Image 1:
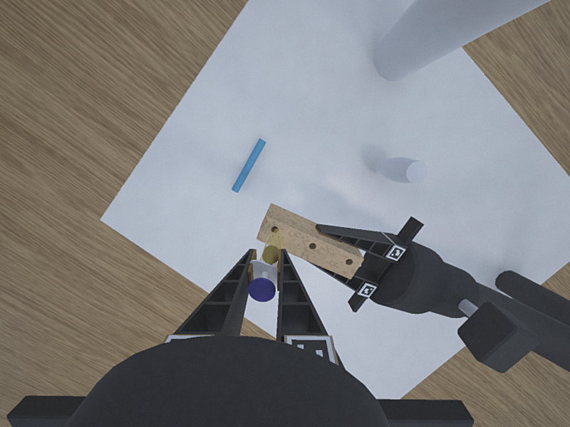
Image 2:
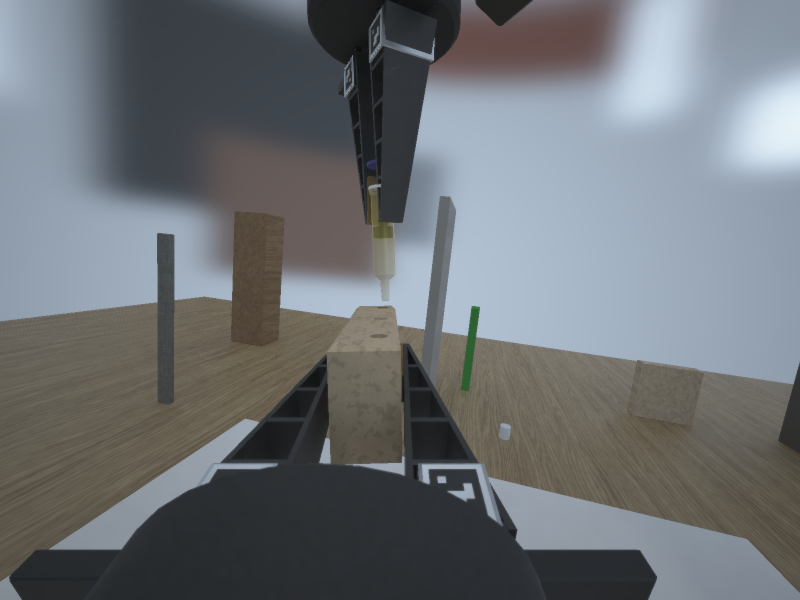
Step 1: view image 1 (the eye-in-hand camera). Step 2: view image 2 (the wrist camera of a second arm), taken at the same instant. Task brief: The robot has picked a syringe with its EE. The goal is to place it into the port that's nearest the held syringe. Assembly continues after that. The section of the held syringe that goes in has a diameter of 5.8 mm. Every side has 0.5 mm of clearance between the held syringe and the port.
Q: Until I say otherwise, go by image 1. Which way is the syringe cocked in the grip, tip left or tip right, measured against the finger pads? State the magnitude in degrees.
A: right, 4°
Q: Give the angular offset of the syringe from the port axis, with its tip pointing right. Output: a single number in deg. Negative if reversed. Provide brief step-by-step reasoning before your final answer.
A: Tip at [277, 231]
50 mm back along its center line: [269, 261]
If it were straight, that would be at [271, 261]
The difference has a component of 2.4 px left
At about 1.47 px/mm, that's 2.4 / 1.47 = 1.6 mm
Its back end leans asin(1.6 / 50) = 2° that way, so its tip points right
So: 2
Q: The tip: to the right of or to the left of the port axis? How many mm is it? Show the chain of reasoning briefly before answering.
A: Tip at [277, 231], port at [274, 229]
Gap along the axis ≈ 4.8 mm
Pushed straight in, it lands at [277, 228]
Its miss has a component of 2.5 px right
Scale that way ≈ 1.11 px/mm
Offset = 2.5 / 1.11 = 2.3 mm
So: right, 2.3 mm
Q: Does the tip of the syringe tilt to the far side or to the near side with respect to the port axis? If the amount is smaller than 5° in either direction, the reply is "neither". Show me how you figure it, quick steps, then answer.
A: Tip at [277, 231]
50 mm back along its center line: [269, 261]
If it were straight, that would be at [271, 261]
The difference has a component of 1.1 px to the far side
At about 1.27 px/mm, that's 1.1 / 1.27 = 0.9 mm
Its back end leans asin(0.9 / 50) = 1° that way, so its tip points to the near side
So: neither
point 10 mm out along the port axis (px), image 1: [273, 234]
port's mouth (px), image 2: [382, 307]
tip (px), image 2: [385, 300]
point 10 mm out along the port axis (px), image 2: [382, 291]
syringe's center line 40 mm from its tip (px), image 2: [383, 233]
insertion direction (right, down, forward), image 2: [0.01, 0.99, 0.12]
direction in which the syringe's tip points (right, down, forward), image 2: [0.03, 1.00, 0.09]
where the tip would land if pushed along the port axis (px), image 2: [385, 308]
